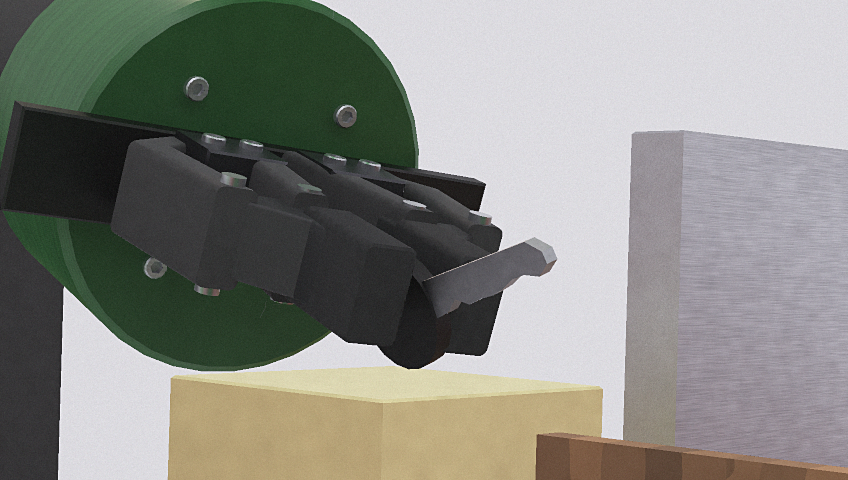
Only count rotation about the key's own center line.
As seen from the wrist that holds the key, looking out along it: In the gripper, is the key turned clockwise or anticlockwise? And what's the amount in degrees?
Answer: clockwise, 26.4°

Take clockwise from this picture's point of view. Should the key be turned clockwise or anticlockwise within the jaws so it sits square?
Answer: clockwise

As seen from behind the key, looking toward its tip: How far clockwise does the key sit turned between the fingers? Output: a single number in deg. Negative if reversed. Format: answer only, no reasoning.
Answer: 26.4

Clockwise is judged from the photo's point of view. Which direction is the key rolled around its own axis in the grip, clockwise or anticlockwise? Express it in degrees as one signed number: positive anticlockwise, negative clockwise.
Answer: 26.4

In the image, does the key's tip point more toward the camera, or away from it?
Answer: toward
